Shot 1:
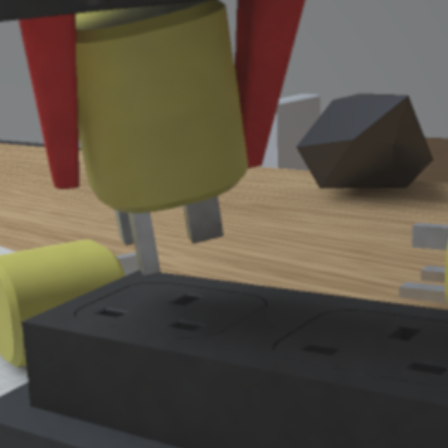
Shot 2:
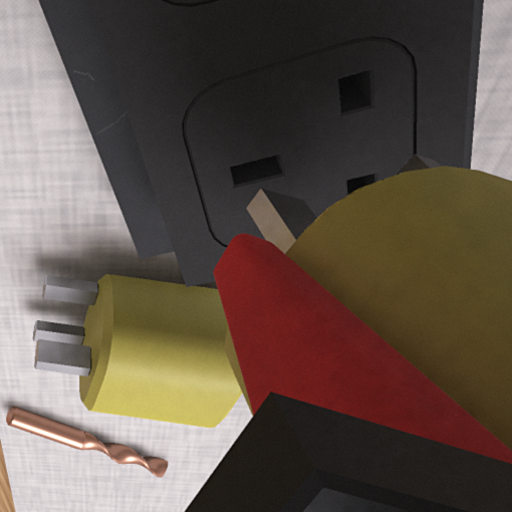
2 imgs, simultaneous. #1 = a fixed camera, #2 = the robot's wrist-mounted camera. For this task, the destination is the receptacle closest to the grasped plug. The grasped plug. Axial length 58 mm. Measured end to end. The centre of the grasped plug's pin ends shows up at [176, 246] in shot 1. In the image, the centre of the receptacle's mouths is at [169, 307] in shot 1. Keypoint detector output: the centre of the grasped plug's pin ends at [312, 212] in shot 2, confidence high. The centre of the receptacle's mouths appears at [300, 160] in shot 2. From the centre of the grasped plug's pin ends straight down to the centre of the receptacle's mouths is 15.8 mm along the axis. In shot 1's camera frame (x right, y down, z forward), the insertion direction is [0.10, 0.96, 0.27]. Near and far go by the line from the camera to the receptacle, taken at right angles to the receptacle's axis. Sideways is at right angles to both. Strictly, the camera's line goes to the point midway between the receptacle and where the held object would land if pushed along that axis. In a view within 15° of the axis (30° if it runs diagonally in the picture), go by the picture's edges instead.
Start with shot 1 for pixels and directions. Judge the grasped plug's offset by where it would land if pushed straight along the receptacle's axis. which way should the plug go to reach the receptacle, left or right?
left
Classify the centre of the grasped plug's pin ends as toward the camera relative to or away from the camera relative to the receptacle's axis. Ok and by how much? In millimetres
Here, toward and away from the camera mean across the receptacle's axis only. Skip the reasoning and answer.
Away, 0.5 mm
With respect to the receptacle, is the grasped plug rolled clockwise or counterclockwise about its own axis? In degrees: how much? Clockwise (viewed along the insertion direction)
Clockwise, 43 degrees
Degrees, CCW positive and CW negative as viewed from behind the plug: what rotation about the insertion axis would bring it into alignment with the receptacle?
43°
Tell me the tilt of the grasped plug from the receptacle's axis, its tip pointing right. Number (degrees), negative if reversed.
6
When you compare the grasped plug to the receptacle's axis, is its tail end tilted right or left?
Left
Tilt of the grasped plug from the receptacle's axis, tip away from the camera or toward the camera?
Away
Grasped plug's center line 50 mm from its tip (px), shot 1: [142, 45]
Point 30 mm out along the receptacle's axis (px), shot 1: [162, 190]
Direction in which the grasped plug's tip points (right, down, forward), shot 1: [0.23, 0.90, 0.37]
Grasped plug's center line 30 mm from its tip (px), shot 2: [427, 365]
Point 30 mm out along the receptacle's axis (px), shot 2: [356, 284]
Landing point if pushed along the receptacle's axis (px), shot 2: [287, 154]
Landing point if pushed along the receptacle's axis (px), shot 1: [179, 306]
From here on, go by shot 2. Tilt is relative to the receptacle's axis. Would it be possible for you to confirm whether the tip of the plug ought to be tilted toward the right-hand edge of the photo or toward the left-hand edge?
It ought to be tilted toward the right-hand edge.
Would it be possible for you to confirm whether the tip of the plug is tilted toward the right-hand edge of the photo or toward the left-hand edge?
It is tilted toward the left-hand edge.
